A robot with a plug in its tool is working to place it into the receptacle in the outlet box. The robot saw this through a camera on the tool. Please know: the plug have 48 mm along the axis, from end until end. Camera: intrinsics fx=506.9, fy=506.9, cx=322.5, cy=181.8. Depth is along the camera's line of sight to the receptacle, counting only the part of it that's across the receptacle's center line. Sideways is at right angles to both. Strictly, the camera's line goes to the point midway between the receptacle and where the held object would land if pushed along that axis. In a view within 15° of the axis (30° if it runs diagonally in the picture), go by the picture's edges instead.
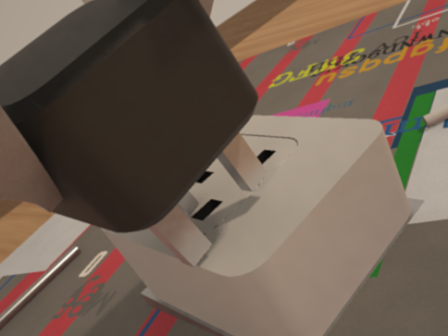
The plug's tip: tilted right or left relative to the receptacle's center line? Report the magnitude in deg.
7 degrees right

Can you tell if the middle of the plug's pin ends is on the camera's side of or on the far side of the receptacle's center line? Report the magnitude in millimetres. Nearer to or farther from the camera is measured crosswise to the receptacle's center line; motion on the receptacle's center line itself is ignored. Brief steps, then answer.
Tip at x=203, y=212, receptacle at x=214, y=178
Gap along the axis ≈ 2.9 mm
Pushed straight in, it lands at x=209, y=220
Its miss has a component of 33.6 px towards the camera
Scale that way ≈ 1.77 px/mm
Offset = 33.6 / 1.77 = 19.0 mm
Answer: 19.0 mm to the camera's side

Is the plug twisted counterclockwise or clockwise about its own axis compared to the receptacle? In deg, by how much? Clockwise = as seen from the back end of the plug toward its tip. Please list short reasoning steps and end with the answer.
Across its tip, its midline runs from x=165, y=258 to x=237, y=170
Matched to the receptacle, that would run from x=165, y=258 to x=238, y=170
So it's rolled about 1° counterclockwise
Answer: 1 degree counterclockwise

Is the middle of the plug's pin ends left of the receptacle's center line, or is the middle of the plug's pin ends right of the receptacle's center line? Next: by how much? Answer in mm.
6.6 mm left
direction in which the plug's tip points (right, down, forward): [0.43, 0.69, 0.59]
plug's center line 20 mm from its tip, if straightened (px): x=161, y=144
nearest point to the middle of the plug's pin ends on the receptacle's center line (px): x=209, y=170
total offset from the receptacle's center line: 20.2 mm
